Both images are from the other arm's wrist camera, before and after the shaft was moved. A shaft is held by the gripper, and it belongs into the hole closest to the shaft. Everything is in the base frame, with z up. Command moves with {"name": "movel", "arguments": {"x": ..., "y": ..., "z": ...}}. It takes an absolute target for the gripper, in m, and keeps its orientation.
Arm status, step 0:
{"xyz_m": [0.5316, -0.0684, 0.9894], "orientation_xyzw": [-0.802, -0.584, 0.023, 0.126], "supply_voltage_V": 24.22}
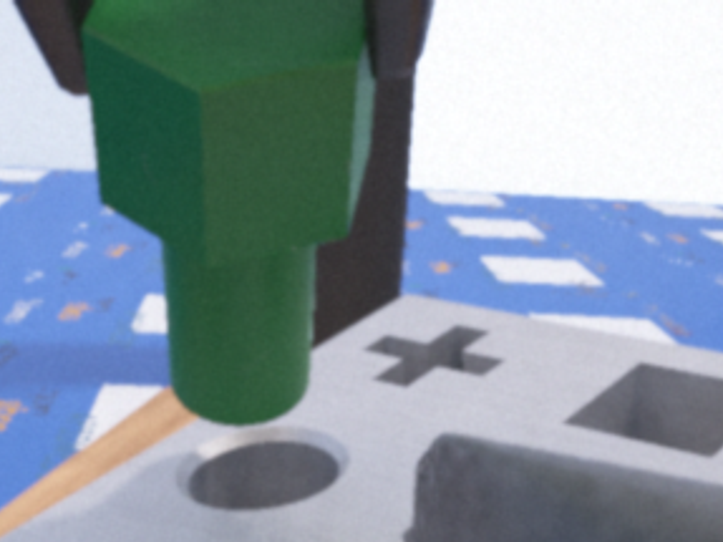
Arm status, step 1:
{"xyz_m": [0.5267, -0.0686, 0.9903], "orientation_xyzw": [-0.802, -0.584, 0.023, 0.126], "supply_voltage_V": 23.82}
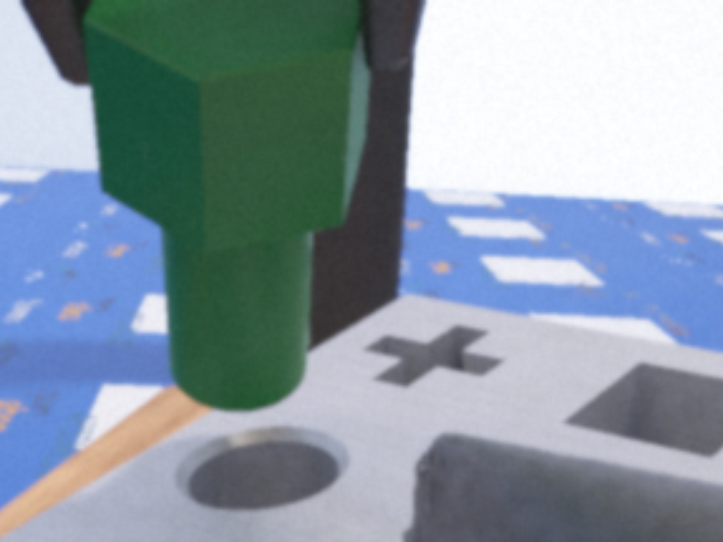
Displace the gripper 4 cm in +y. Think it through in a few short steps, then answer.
Now at [0.5267, -0.0686, 0.9903]
Move by [0.0000, 0.0400, 0.0000]
x: 0.5267 + 0.0000 = 0.5267
y: -0.0686 + 0.0400 = -0.0286
z: 0.9903 + 0.0000 = 0.9903
Answer: {"name": "movel", "arguments": {"x": 0.5267, "y": -0.0286, "z": 0.9903}}
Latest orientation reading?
[-0.802, -0.584, 0.023, 0.126]
